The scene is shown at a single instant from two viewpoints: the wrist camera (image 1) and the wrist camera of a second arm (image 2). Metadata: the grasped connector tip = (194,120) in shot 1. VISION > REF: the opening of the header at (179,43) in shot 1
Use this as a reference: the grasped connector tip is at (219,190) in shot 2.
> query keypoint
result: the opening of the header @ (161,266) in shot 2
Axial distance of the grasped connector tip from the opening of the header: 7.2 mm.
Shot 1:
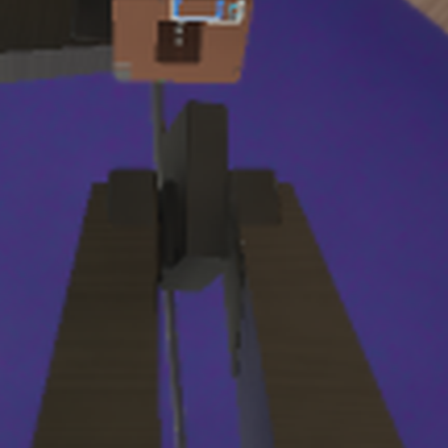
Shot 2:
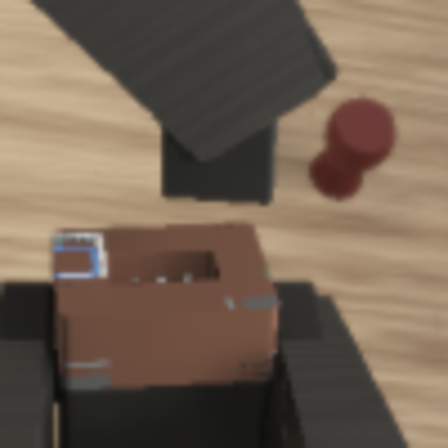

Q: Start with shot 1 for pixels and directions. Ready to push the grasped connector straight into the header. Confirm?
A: No. Swing the grasped connector's back end 2° away from the camera, pivoting on its tip. Roll it 16° counterclockwise, as seen from its back end. Shift the grasped connector 0.2 cm left and 0.6 cm toward the camera. Then slide it straight in.
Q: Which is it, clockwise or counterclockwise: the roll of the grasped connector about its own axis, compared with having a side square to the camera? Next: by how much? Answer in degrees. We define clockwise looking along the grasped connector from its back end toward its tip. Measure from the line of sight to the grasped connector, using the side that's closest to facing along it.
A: 18° clockwise
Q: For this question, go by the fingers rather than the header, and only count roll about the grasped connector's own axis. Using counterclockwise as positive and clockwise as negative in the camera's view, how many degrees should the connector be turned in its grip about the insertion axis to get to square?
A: +15°
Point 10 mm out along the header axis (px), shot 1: (178,122)
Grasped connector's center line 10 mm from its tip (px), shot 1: (193,199)
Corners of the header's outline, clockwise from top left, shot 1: (157,20), (205,21), (200,64), (155,63)
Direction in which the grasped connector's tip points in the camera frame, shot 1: [0.02, -0.92, 0.40]
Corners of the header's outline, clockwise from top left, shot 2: (103,254), (212,249), (221,279), (108,284)
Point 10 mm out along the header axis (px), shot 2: (164,177)
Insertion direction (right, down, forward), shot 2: [0.00, 0.81, 0.58]
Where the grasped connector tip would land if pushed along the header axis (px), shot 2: (215,253)
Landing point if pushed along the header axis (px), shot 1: (194,65)
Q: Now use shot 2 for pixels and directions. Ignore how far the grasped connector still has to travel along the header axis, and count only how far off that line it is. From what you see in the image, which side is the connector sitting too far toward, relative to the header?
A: The right
